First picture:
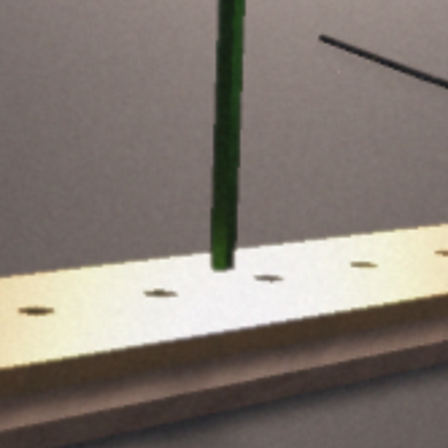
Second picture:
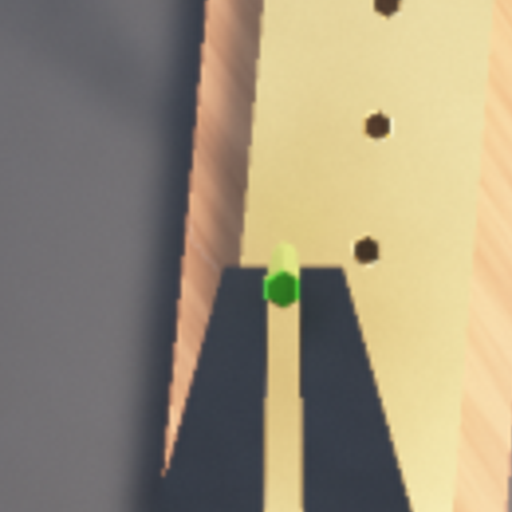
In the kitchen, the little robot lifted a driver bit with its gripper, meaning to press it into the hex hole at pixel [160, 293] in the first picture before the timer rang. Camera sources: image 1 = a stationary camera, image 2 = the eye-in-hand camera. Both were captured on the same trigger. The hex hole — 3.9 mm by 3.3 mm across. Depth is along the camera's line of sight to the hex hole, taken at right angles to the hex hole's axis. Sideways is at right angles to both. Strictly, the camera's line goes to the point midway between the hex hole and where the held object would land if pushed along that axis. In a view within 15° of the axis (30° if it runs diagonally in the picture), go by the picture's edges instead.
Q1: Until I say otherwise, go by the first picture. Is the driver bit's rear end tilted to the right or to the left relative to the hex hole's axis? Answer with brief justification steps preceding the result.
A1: Tip at (222,269)
30 mm back along its center line: (230,26)
If it were straight, that would be at (248,25)
The difference has a component of 18.1 px to the left
At about 9.19 px/mm, that's 18.1 / 9.19 = 2.0 mm
Its rear end leans asin(2.0 / 30) = 4° that way, so its tip points to the right
Answer: Left
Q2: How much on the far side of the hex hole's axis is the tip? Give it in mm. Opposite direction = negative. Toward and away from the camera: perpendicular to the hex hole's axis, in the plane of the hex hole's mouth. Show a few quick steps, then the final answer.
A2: Tip at (222,269), hex hole at (160,293)
Gap along the axis ≈ 5.7 mm
Pushed straight in, it lands at (217,314)
Its miss has a component of 18.5 px nearer to the camera
Scale that way ≈ 2.31 px/mm
Offset = 18.5 / 2.31 = 8.0 mm
Answer: -8.0
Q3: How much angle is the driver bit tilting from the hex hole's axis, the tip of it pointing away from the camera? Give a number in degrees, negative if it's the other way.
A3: 4
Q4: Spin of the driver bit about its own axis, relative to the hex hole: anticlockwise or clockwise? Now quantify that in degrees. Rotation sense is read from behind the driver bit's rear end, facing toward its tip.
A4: Hard to tell from this view: probably between 26° clockwise and 11° anticlockwise. A closer look or another angle would help.
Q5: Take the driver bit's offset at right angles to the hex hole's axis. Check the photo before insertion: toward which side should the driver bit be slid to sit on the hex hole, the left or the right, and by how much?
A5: The left, 6.6 mm
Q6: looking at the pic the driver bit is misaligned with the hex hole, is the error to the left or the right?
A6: to the right
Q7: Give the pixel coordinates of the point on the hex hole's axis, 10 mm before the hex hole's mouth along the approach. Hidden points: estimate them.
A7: (168,215)
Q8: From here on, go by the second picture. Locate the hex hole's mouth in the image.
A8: (366,251)
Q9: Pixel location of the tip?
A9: (284,254)
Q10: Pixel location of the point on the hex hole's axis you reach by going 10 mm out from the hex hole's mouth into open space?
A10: (372,263)
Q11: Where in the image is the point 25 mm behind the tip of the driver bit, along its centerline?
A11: (284,268)
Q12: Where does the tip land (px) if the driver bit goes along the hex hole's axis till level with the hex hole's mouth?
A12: (284,248)
